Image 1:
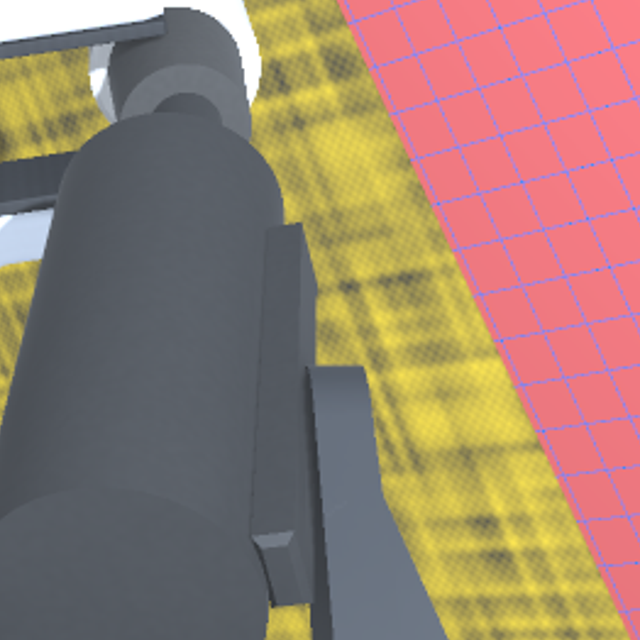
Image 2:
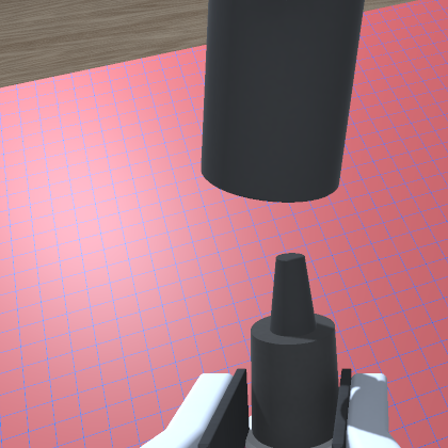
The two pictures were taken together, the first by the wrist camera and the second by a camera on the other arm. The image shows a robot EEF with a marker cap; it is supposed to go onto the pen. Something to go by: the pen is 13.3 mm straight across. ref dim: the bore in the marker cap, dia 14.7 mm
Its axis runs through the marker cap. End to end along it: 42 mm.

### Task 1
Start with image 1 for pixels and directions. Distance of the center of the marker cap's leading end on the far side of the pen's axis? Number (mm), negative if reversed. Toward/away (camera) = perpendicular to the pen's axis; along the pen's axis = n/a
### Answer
-2

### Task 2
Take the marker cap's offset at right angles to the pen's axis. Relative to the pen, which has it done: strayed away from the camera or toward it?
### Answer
toward

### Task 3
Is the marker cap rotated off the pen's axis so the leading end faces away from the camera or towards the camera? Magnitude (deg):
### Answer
9 degrees towards

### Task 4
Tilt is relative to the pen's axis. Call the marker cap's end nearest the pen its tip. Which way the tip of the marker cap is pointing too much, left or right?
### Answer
It points too much to the right.

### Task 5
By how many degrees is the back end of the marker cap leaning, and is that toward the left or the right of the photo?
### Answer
9°, toward the left.

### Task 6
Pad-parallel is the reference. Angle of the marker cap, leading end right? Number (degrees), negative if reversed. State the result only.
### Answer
5
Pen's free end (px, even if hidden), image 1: (193, 171)
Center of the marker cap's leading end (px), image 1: (171, 209)
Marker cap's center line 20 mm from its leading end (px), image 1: (148, 370)
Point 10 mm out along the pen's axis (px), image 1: (202, 218)
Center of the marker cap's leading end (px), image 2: (271, 177)
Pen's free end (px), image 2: (290, 256)
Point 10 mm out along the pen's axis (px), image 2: (287, 185)
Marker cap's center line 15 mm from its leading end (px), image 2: (281, 60)
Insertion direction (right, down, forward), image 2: [0.00, 0.96, 0.29]
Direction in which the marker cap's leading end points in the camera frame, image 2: [-0.16, 0.89, 0.43]
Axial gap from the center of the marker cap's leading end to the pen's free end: 12 mm
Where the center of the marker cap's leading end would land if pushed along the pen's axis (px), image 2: (275, 262)
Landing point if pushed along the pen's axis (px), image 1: (163, 155)
